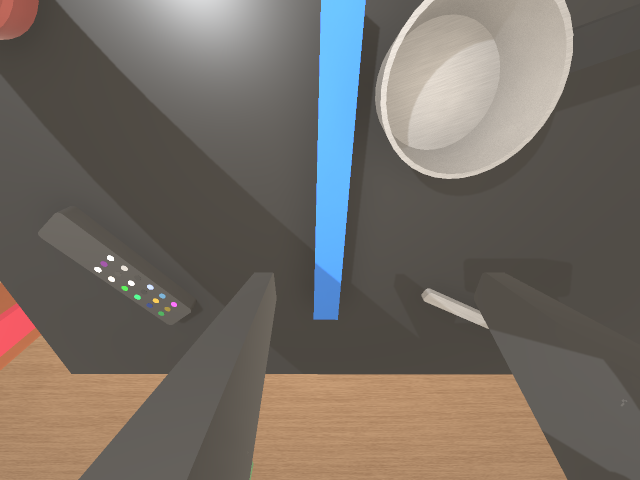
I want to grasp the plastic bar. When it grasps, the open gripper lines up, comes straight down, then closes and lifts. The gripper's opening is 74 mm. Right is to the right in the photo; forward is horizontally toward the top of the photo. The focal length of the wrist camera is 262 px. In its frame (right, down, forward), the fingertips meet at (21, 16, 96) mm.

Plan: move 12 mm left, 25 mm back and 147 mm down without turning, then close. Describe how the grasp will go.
It's held firmly, and lifts cleanly.

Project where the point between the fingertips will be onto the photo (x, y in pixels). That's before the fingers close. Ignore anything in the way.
(329, 201)

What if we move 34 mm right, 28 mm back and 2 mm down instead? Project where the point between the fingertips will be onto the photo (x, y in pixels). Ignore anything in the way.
(449, 333)

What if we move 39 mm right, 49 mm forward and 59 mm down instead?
(446, 121)
